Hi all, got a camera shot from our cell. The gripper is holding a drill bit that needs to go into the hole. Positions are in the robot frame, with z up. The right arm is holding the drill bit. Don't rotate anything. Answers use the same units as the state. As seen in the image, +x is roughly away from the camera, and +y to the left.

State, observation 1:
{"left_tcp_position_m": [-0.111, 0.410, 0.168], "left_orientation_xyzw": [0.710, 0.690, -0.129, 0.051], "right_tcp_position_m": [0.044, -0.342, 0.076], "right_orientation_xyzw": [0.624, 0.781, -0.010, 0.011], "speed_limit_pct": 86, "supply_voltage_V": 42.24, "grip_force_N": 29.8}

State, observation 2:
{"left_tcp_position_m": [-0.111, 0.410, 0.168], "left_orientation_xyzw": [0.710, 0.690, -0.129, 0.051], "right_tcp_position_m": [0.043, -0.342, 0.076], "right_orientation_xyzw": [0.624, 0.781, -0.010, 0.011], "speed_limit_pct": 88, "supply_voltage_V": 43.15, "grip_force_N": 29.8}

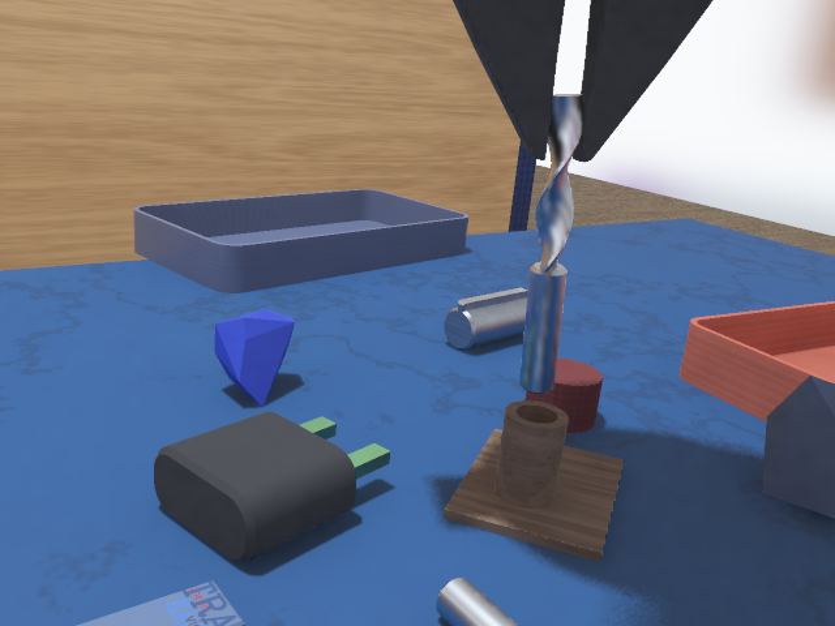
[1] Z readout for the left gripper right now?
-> 0.168

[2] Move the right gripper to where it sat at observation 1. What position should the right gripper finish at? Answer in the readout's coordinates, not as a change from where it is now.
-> [0.044, -0.342, 0.076]
